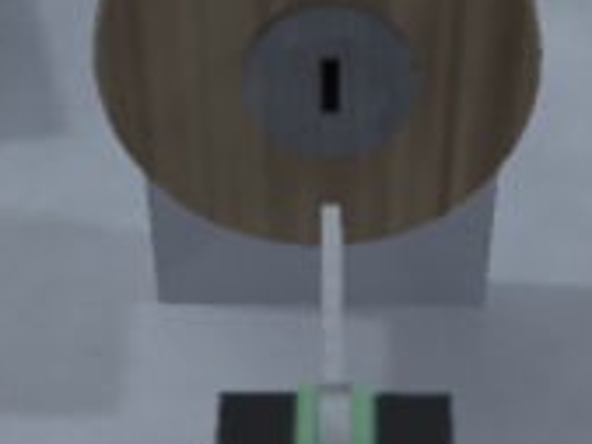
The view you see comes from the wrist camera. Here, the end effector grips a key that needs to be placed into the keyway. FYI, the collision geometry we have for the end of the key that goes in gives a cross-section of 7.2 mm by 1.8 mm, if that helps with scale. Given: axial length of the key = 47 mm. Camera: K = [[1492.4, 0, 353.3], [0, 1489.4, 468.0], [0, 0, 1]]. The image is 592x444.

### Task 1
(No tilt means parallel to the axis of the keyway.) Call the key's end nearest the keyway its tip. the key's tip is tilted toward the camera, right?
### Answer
yes
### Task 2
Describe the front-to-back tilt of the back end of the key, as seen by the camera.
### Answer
Leaning away from the camera
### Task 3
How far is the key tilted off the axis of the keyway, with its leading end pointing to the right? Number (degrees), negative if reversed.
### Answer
-1
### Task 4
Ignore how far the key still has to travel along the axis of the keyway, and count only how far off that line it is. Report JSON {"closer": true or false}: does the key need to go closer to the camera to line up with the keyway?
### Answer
{"closer": true}
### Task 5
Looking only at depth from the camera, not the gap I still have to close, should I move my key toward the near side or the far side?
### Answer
Toward the near side.
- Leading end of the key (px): (331, 211)
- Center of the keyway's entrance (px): (330, 86)
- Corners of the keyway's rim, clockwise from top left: (320, 57), (339, 58), (338, 114), (320, 113)
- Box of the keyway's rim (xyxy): [320, 57, 339, 114]
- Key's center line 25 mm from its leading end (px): (332, 396)
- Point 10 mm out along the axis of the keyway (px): (329, 139)
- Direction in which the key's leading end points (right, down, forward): [-0.02, -0.81, 0.59]
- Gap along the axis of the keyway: 21.2 mm
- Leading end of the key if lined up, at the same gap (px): (328, 205)
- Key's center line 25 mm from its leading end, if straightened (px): (328, 381)
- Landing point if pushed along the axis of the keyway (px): (332, 92)
